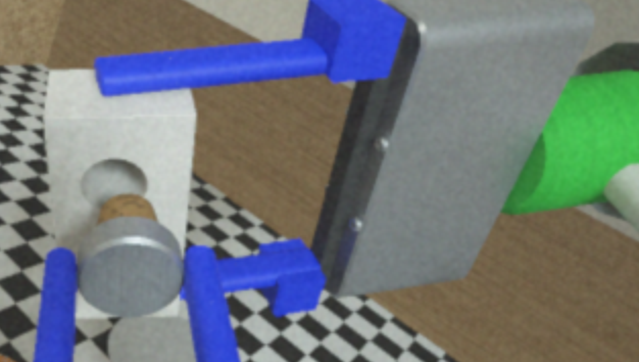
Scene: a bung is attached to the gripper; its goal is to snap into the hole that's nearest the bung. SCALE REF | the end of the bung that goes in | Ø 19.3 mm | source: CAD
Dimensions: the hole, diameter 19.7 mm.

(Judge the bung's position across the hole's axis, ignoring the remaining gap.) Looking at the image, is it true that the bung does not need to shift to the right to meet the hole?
Yes
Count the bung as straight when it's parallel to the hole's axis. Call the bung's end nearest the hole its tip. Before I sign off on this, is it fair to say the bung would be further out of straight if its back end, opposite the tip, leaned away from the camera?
No
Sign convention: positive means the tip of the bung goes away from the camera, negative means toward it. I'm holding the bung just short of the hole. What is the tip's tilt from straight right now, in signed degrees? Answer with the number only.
3.8
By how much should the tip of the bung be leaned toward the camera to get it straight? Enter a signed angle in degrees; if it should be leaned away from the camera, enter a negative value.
3.8°
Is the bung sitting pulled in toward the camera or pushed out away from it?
Pushed out away from the camera, 4 mm.
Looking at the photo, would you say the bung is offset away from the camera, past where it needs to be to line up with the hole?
Yes
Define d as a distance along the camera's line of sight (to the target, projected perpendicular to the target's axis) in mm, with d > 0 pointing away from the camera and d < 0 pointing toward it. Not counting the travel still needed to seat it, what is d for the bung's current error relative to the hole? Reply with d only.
4
